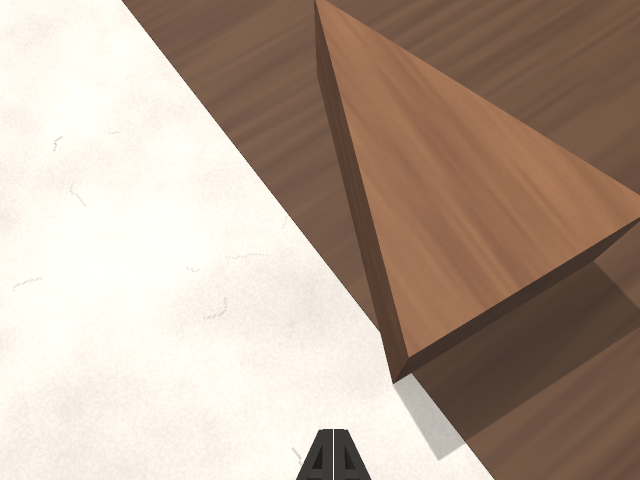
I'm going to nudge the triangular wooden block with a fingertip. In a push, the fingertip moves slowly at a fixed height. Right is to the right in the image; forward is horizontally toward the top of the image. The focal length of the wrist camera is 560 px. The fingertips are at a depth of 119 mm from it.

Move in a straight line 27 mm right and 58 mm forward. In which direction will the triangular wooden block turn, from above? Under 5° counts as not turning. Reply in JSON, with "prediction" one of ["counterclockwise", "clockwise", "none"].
{"prediction": "counterclockwise"}

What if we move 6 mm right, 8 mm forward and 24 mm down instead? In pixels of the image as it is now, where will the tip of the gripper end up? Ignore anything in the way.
(356, 420)

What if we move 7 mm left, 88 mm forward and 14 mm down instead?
(305, 137)
